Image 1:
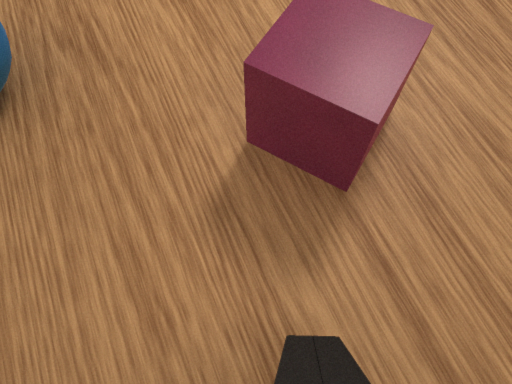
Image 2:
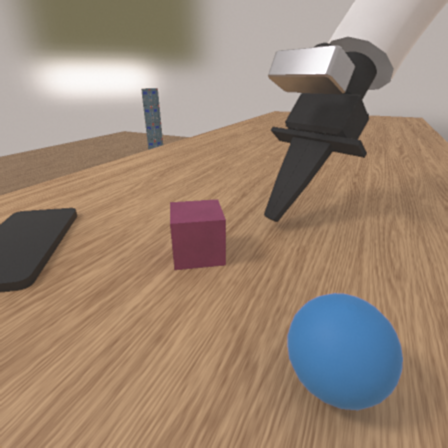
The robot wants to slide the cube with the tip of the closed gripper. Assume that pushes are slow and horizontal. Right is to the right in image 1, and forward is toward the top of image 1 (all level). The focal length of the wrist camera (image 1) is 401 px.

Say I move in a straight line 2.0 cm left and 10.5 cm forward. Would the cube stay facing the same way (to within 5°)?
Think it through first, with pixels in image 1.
The push goes from [311, 345] to [247, 74].
In image 1, it goes mostly up.
The center of mass is at [329, 90]. Projected to the push's height, it's at [325, 106].
The push's line passes left of the center of mass.
Pushing up, left of the center of mass, turns it clockwise.
Answer: No

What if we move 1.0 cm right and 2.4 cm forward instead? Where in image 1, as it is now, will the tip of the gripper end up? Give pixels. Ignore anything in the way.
[337, 266]

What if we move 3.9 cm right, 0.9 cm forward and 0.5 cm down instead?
[430, 315]

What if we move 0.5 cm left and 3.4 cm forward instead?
[290, 238]
